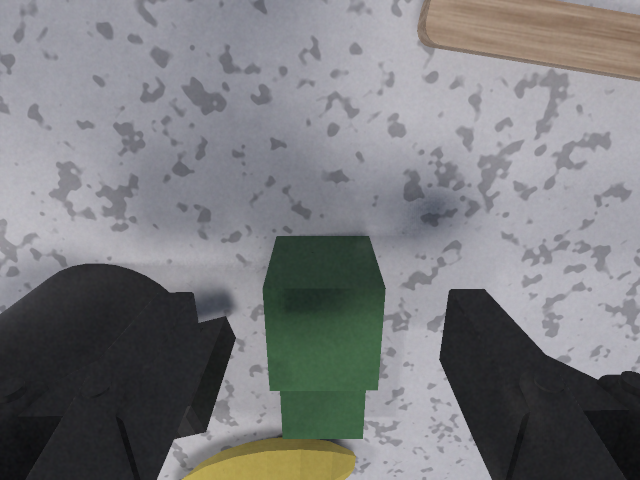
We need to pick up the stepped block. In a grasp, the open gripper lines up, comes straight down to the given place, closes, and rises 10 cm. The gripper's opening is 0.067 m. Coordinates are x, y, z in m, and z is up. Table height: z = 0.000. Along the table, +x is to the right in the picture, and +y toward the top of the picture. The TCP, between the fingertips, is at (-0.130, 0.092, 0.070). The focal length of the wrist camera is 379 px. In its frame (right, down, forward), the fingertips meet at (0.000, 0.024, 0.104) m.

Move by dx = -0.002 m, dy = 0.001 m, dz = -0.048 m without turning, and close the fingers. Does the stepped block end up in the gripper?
Yes.
